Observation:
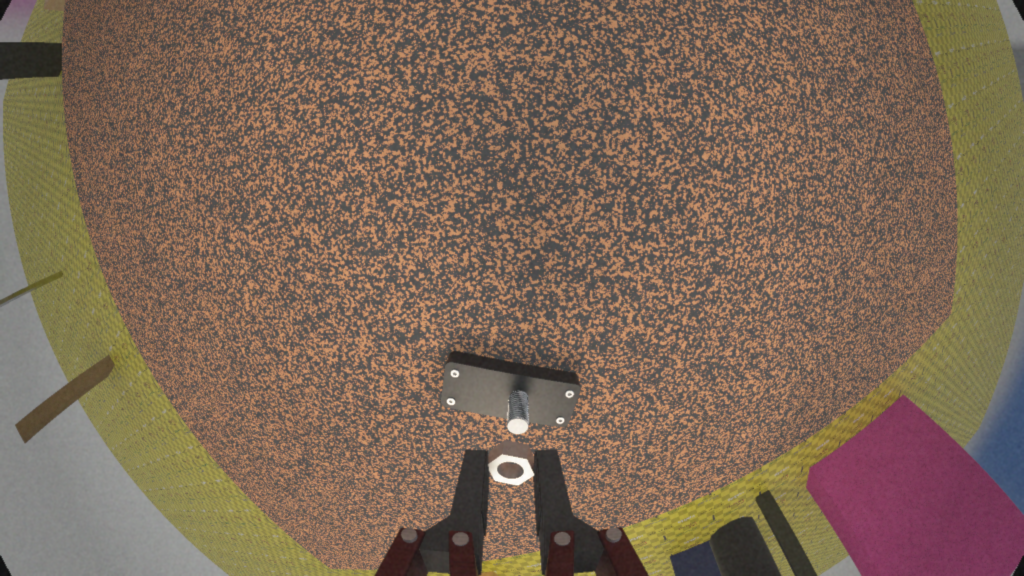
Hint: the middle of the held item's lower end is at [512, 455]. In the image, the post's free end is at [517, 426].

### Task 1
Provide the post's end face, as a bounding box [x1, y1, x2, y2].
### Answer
[507, 418, 528, 434]
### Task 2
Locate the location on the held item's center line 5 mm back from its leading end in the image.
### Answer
[511, 464]
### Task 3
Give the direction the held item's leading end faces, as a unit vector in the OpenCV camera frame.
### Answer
[0.10, -0.32, 0.94]
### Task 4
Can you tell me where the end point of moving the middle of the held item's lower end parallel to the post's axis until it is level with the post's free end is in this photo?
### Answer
[514, 423]
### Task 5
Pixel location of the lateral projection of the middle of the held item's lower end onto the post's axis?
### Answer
[516, 458]
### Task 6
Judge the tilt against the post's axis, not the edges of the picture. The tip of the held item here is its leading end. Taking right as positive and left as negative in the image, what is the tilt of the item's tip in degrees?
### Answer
4°
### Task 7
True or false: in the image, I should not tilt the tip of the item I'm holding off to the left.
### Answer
False
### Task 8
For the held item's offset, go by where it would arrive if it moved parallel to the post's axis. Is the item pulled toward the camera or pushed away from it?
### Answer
pulled
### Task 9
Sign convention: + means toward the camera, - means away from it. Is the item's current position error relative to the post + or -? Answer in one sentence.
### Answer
The error is +.
